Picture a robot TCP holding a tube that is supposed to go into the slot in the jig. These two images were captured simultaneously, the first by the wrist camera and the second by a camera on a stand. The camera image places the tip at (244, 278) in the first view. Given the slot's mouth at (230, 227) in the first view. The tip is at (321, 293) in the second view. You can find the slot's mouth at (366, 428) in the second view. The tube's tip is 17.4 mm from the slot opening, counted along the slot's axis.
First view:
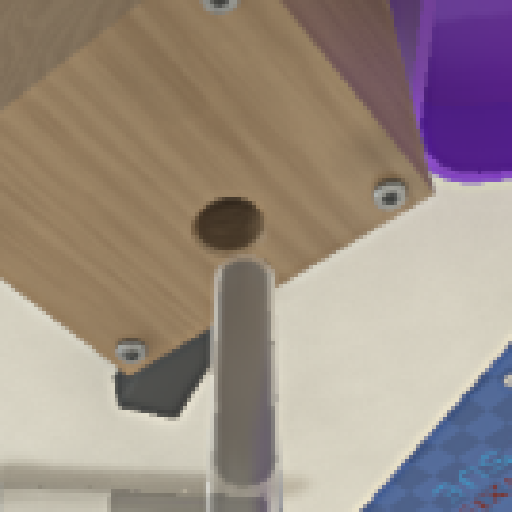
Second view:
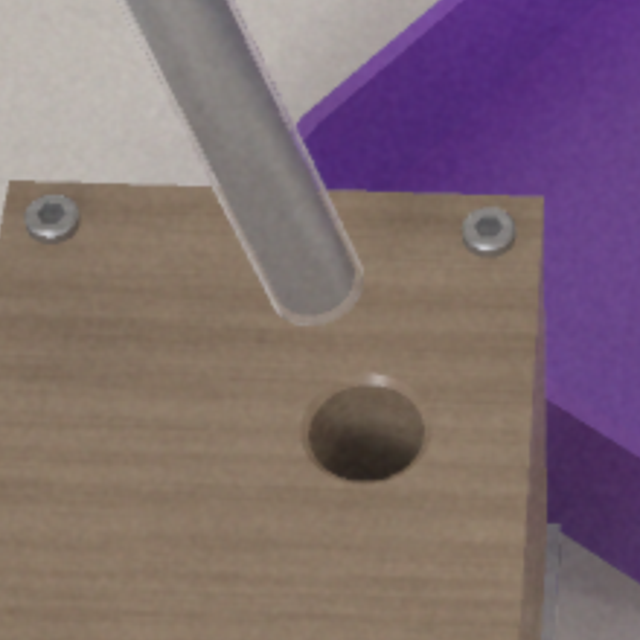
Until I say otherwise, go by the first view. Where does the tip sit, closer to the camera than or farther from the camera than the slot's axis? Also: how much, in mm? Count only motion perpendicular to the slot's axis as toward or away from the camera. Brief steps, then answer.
The first view: tip at (244, 278), slot at (230, 227)
The second view: tip at (321, 293), slot at (366, 428)
Let g be the gap along the axis, d the offset away from the first view's camera, and s the offset to the right in the first view
s ≈ 1.3 mm
In the first view it looks 7.8 mm out along the axis: 0.67 g + 0.74 d = 7.8
In the second view it looks 13.4 mm out along the axis: 0.55 g - 0.54 d + 0.63 s = 13.4
Solving: g = 17.6 mm, d = -5.4 mm
=> 5.4 mm closer

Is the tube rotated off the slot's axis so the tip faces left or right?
right

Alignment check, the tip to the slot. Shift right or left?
left

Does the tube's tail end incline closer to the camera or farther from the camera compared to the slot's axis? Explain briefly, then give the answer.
If it were straight, the tube would be seen about 44° from end-on
It's seen about 28° from end-on
Its tail end leans 44 - 28 = 16° closer to the camera, so its tip points farther from the camera
=> closer
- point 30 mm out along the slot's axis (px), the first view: (245, 362)
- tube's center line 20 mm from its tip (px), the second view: (251, 151)
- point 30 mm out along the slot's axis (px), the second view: (350, 248)
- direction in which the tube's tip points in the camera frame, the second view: [0.26, 0.69, 0.68]
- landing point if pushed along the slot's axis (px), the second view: (331, 394)
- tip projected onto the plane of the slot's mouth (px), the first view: (235, 202)

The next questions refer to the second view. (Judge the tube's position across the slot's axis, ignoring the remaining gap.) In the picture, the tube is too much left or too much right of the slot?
Too much left

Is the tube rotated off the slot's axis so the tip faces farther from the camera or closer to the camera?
closer

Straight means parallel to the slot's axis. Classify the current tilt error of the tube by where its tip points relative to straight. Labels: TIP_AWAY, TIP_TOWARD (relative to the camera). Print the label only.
TIP_TOWARD
